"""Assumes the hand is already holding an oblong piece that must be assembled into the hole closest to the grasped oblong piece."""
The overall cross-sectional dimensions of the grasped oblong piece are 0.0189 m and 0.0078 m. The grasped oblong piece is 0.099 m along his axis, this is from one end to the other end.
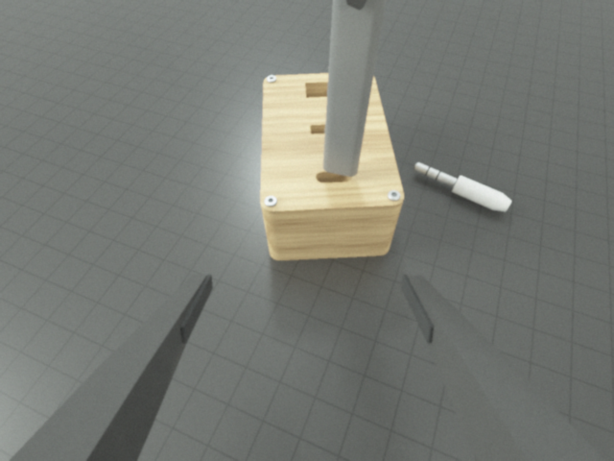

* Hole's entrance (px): (333, 176)
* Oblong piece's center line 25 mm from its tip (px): (344, 131)
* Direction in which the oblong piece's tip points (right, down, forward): [-0.01, 0.59, 0.81]
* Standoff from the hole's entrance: 0.54 cm
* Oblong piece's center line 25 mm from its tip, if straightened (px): (342, 132)
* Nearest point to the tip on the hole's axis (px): (334, 169)
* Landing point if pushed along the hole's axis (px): (339, 176)
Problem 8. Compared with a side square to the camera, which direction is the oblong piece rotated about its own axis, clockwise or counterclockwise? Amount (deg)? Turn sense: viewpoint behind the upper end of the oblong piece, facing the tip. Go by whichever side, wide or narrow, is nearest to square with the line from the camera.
Clockwise, 8.1 deg
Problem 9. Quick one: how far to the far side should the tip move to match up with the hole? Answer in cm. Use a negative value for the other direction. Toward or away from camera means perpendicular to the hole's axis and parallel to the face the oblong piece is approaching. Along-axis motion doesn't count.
-0.05
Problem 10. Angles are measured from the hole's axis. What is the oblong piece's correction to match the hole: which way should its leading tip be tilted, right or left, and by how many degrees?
Right, 1.6 degrees
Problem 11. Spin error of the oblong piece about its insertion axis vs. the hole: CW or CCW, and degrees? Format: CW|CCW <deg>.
CW 18.3
